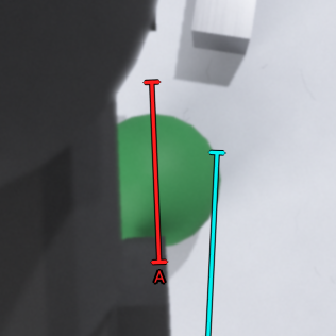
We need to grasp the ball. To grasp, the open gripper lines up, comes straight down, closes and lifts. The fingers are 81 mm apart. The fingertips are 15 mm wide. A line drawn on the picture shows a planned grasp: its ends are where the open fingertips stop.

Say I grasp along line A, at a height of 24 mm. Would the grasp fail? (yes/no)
no
